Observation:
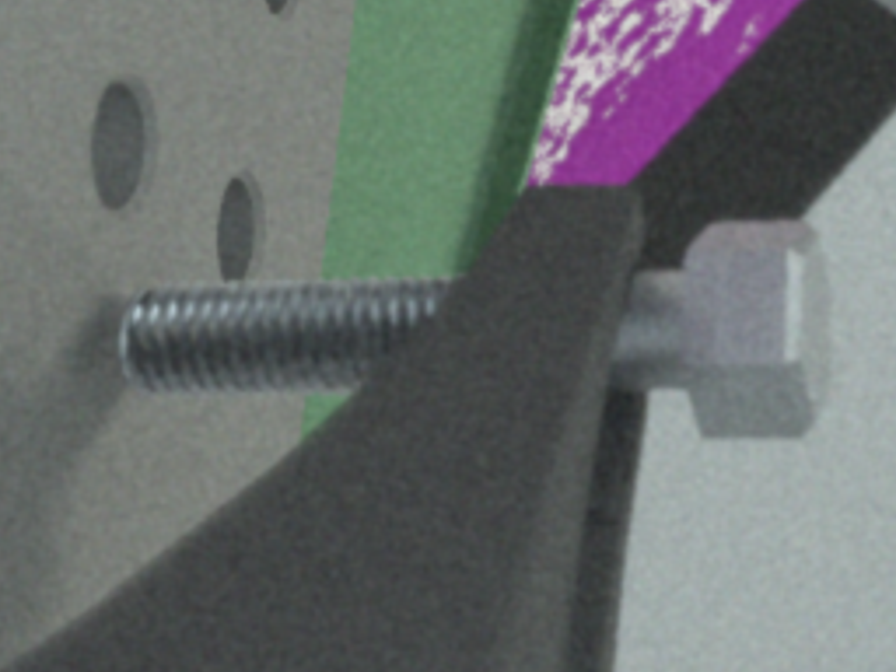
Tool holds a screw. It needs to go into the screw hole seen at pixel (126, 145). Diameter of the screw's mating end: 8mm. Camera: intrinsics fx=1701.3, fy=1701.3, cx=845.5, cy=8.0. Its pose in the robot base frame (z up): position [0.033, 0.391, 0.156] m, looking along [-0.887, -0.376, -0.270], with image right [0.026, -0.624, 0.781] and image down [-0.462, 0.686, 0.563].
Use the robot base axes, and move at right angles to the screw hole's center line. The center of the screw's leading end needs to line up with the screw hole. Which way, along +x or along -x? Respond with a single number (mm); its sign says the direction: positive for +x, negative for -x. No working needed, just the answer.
+4.6
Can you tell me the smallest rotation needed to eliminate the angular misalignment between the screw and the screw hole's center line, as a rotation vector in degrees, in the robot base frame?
[1, -6, -5]
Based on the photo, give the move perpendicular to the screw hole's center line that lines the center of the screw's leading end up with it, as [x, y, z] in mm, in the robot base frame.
[4.6, -9.9, -8.1]
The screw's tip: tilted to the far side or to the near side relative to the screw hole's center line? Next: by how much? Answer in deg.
8° to the far side
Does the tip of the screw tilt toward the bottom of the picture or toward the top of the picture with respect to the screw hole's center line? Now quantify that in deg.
1° down
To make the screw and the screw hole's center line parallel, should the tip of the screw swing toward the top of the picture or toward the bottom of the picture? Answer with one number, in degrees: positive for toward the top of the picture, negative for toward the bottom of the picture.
+1
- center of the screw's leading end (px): (146, 340)
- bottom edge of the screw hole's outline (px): (123, 210)
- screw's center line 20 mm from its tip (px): (417, 334)
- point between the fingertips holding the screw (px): (591, 288)
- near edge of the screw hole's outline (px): (96, 142)
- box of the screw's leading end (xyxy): [114, 285, 176, 396]
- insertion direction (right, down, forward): [-1.00, 0.01, 0.03]
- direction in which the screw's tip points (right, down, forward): [-0.99, 0.05, 0.16]
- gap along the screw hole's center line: 2.1 mm
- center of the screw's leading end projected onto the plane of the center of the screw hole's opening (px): (116, 340)
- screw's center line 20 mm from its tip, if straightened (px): (430, 339)
